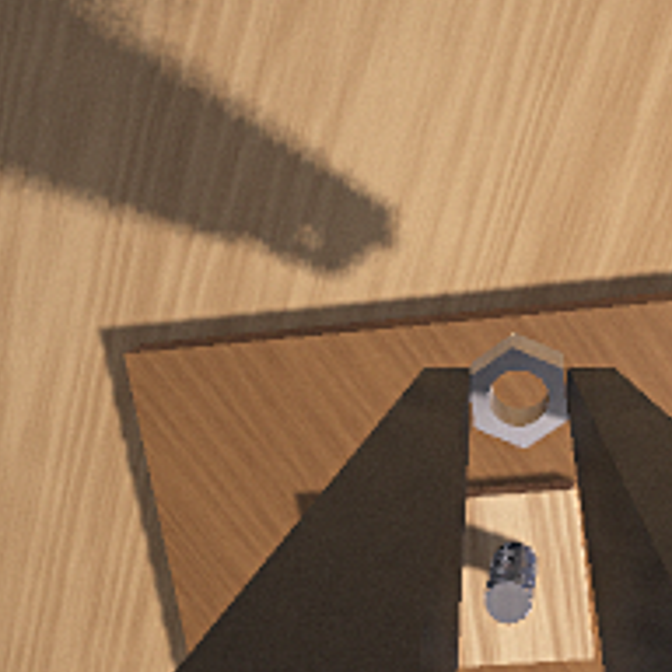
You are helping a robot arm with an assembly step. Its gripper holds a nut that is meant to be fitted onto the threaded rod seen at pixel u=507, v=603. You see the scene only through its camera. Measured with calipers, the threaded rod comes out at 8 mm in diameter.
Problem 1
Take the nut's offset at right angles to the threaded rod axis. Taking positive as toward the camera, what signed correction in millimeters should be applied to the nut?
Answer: -40.0 mm

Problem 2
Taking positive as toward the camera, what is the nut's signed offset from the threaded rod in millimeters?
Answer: +40.0 mm
